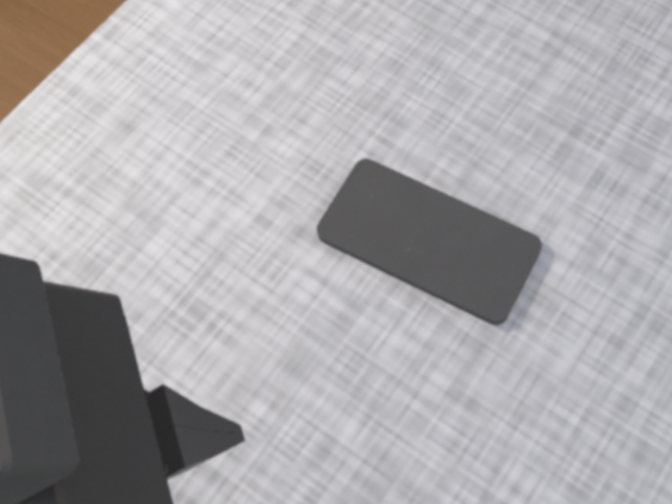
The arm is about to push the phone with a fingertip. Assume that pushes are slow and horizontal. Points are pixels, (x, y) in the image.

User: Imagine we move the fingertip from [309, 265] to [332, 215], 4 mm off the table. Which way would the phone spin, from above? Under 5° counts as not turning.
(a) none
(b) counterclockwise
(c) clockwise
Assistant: c
